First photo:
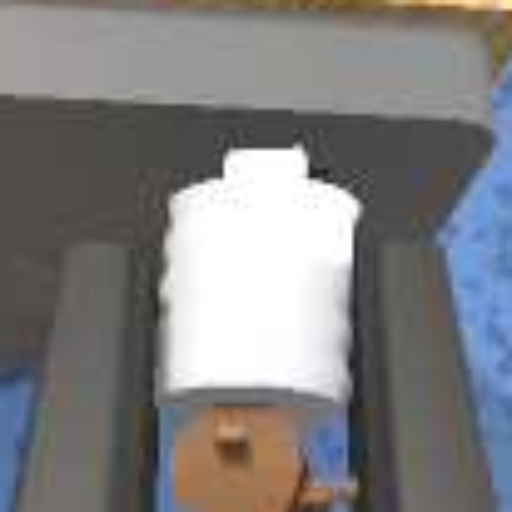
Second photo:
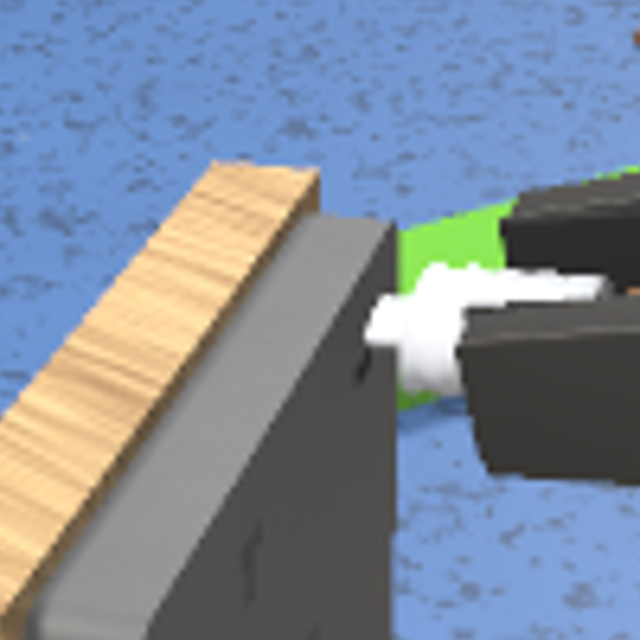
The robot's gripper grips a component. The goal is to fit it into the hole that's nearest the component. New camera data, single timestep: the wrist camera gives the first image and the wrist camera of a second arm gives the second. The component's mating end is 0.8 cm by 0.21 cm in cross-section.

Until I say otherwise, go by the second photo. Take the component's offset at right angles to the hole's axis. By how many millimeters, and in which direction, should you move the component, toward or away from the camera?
7 mm away from the camera

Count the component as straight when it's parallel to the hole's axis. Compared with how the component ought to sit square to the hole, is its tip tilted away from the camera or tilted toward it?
Away from the camera

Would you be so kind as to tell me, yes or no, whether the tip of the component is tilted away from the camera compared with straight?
Yes

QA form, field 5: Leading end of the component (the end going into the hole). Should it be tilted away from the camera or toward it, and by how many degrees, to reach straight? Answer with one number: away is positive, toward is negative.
-7°

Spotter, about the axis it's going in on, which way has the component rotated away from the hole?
Counterclockwise

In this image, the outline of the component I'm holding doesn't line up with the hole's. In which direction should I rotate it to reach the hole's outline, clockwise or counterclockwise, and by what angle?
Clockwise, 18°.

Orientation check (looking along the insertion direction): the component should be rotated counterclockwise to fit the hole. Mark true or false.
False

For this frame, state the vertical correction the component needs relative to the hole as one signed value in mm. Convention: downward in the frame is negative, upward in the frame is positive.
-6 mm

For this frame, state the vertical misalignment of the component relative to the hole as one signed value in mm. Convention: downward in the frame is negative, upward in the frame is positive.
+6 mm
